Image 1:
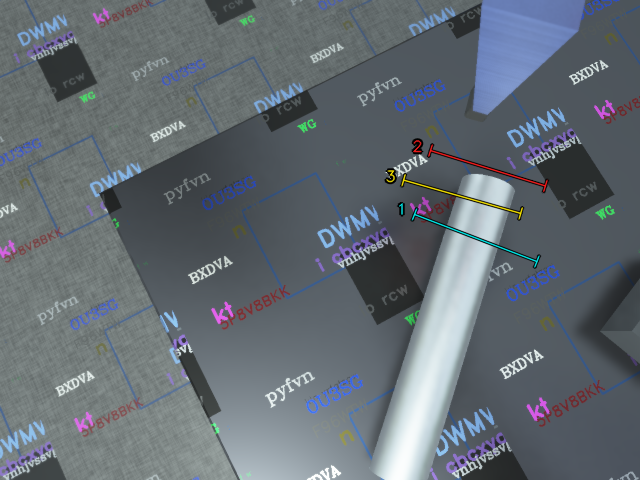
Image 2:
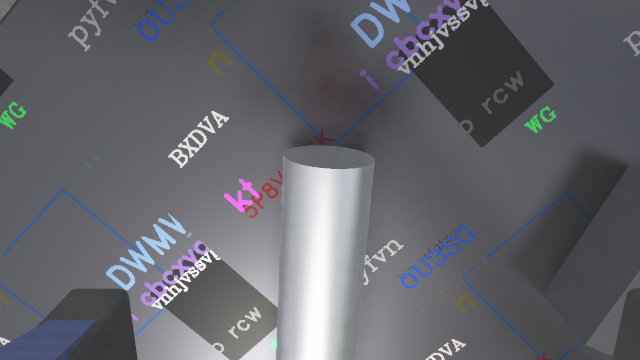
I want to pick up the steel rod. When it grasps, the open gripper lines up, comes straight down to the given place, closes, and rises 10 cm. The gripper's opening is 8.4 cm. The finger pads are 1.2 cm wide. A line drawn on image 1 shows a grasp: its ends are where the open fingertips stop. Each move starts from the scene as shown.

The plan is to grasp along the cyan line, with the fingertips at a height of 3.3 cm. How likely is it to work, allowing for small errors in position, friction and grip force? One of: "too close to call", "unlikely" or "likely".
unlikely

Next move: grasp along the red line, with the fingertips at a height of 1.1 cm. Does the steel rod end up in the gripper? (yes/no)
no
